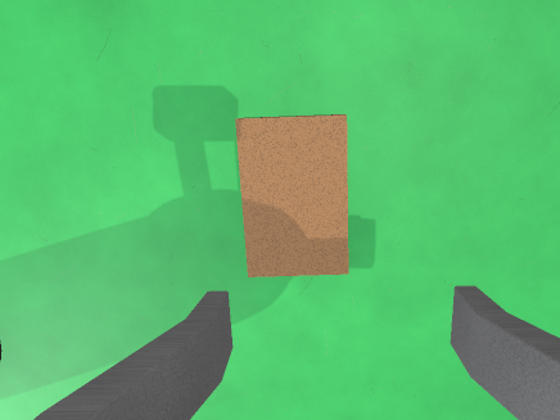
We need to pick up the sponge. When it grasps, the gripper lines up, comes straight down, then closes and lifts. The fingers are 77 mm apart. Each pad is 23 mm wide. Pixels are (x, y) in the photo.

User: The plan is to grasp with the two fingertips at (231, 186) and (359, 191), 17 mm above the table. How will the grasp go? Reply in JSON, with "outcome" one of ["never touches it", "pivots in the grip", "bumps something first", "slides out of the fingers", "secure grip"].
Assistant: {"outcome": "secure grip"}
